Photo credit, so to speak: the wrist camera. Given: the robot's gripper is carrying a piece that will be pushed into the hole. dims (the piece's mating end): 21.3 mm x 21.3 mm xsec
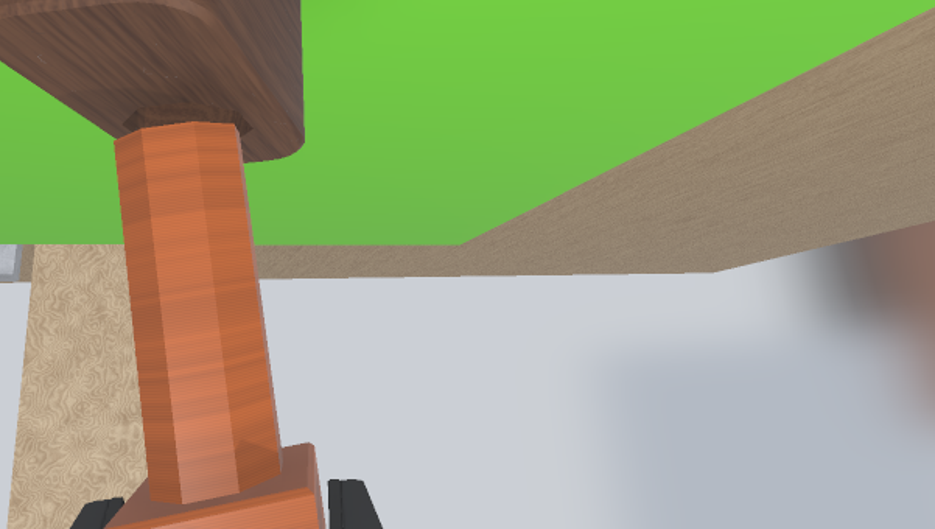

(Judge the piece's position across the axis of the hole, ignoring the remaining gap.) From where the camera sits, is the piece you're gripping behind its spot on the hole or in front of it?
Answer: In front
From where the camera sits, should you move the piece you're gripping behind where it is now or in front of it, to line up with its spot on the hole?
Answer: Behind
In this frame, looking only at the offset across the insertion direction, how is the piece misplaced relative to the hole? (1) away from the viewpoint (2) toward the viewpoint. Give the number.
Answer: 2
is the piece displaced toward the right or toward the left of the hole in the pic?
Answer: toward the left
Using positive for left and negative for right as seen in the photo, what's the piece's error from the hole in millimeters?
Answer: +1.8 mm
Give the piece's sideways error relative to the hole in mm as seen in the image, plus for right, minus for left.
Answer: -1.8 mm
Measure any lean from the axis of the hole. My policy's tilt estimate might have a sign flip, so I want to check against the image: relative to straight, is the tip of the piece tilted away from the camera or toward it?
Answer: The tip is tilted toward the camera.
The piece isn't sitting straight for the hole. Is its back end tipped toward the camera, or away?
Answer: Away
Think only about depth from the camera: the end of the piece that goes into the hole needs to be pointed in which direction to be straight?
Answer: Away from the camera
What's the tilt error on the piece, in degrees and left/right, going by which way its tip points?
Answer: 8° left
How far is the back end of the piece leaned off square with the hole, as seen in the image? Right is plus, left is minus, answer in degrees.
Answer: 8°
